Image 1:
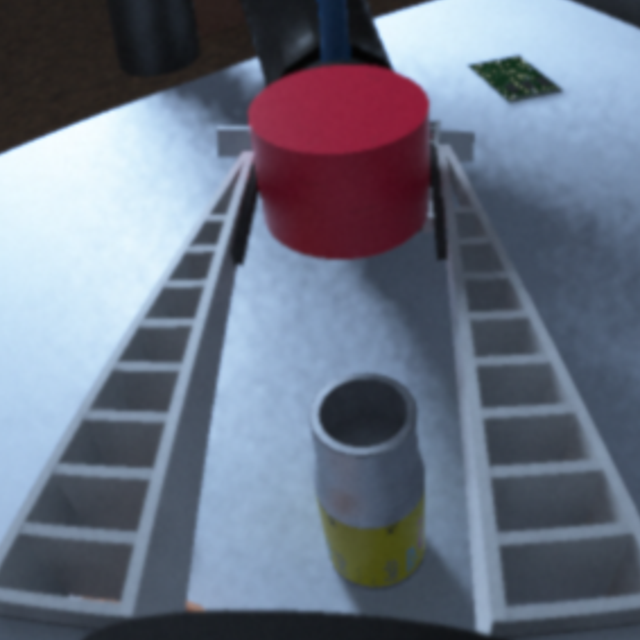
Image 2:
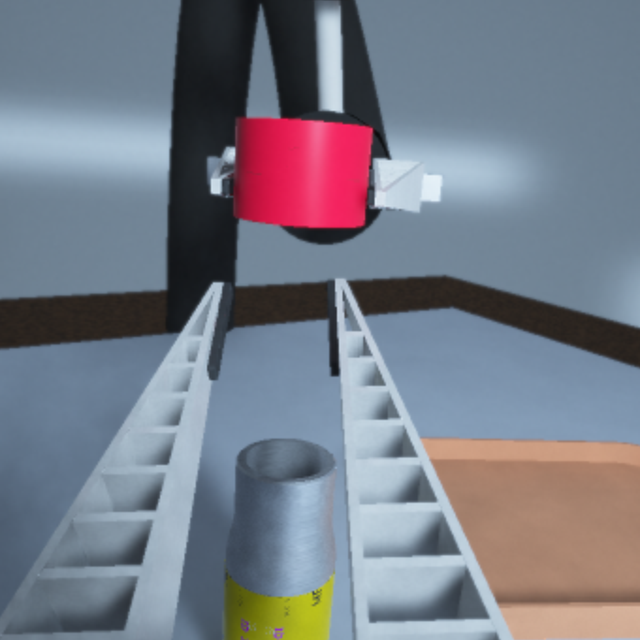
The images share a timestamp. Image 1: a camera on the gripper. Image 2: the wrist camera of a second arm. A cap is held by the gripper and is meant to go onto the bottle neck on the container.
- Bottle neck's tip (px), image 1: (362, 411)
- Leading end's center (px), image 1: (346, 206)
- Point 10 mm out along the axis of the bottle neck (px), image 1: (360, 391)
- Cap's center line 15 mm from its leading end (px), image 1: (342, 153)
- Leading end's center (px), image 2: (299, 219)
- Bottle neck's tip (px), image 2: (286, 458)
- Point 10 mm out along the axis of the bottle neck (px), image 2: (288, 431)
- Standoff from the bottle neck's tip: 78.3 mm
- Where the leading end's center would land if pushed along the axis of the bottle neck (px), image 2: (285, 457)
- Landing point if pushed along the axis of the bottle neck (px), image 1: (364, 414)

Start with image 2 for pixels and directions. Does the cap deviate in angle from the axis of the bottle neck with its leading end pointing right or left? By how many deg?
0°

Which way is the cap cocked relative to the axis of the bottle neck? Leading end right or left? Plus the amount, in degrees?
0°

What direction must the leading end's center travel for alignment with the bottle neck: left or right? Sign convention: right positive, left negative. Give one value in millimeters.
0.6

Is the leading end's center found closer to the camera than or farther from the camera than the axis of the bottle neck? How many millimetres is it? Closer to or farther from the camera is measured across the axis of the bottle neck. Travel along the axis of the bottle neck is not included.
0.9 mm farther
